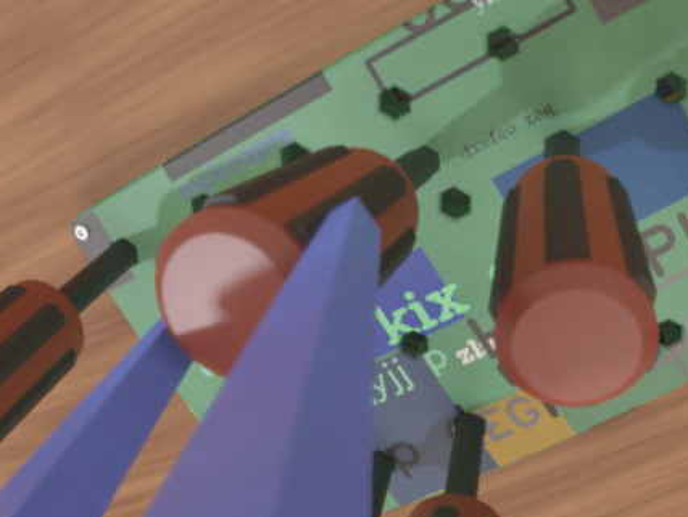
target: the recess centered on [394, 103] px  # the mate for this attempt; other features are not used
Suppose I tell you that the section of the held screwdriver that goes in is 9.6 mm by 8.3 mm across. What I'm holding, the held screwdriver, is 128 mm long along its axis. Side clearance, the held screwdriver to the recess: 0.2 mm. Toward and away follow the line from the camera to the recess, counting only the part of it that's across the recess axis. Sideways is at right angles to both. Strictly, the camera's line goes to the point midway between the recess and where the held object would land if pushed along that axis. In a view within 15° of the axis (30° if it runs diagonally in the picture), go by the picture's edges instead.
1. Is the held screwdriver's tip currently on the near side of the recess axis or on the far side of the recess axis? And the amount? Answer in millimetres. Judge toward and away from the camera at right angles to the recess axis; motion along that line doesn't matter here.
far side, 7.7 mm
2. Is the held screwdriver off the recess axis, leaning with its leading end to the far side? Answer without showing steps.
yes
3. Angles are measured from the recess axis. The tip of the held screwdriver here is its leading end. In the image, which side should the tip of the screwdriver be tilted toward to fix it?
Left
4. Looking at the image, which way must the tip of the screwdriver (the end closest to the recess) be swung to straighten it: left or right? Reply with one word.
left
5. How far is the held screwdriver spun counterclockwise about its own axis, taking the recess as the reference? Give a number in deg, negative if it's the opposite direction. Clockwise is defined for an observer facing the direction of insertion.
+3
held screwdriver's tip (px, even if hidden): (425, 160)
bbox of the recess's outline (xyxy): [379, 87, 410, 119]
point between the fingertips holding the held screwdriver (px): (272, 267)
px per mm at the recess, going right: 3.5
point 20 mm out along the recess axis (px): (382, 120)
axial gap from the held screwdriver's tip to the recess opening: 6.8 mm
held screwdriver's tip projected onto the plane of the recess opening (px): (428, 154)
